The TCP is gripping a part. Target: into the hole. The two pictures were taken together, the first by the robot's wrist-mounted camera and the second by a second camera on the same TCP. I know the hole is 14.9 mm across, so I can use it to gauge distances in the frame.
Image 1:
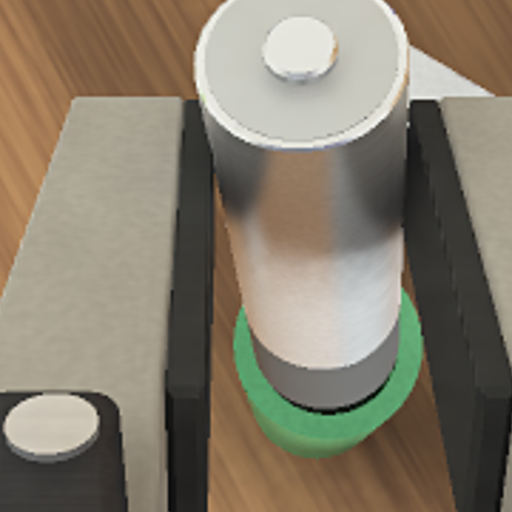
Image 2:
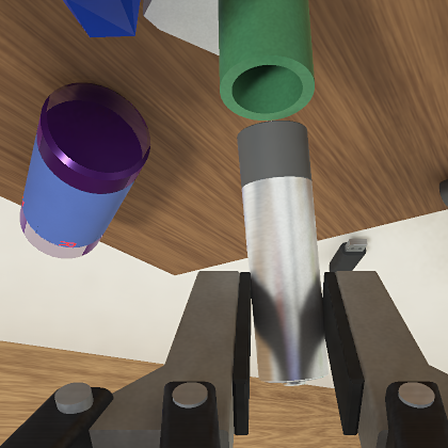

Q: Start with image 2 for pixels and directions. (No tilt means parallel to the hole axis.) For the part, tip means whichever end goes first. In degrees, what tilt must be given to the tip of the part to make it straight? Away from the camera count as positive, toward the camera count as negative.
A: +15.7°
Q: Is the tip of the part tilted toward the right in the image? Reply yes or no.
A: no
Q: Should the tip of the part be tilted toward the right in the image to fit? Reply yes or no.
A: yes
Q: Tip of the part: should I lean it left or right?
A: Right.
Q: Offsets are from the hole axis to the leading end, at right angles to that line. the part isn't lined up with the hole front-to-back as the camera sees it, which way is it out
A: forward, toward the camera
